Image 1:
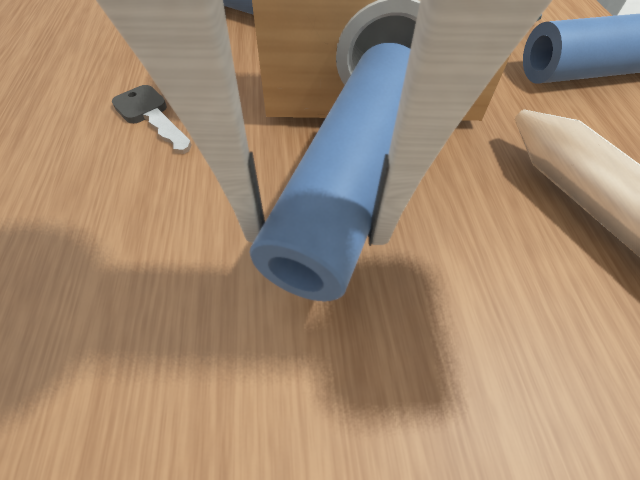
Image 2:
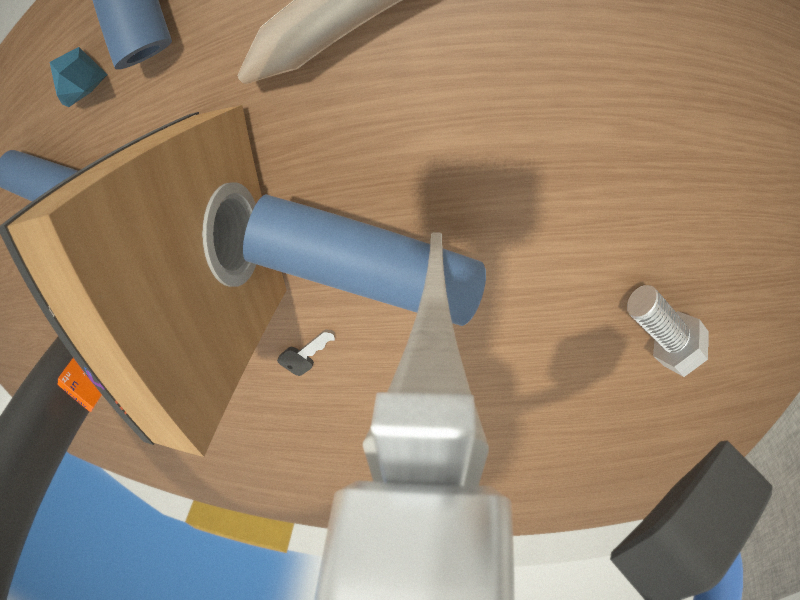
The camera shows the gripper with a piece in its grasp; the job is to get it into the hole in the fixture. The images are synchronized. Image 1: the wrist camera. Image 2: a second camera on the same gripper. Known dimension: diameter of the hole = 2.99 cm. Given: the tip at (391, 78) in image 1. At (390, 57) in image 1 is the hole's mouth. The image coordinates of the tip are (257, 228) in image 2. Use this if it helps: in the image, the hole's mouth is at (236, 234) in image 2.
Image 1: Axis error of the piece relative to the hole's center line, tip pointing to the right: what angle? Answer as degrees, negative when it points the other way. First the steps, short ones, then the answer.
Tip at (391, 78)
50 mm back along its center line: (348, 165)
If it were straight, that would be at (405, 171)
The difference has a component of 55.4 px to the left
At about 3.13 px/mm, that's 55.4 / 3.13 = 17.7 mm
Its tail end leans asin(17.7 / 50) = 21° that way, so its tip points to the right
So: 21

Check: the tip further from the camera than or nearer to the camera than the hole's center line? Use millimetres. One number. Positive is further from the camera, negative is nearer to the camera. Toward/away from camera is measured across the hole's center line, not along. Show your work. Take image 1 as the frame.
Image 1: tip at (391, 78), hole at (390, 57)
Image 2: tip at (257, 228), hole at (236, 234)
Let g be the gap along the axis, d the offset away from image 1's camera, and s the offset to the right in image 1
s ≈ -1.0 mm
In image 1 it looks 7.6 mm out along the axis: 0.52 g + 0.85 d = 7.6
In image 2 it looks 8.6 mm out along the axis: 0.85 g + 0.37 d - 0.38 s = 8.6
Solving: g = 7.9 mm, d = 4.1 mm
So: 4.1
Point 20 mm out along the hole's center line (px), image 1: (395, 87)
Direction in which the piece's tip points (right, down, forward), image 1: [0.37, -0.78, 0.50]
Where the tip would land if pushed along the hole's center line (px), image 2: (240, 228)
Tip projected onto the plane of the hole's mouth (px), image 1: (389, 66)
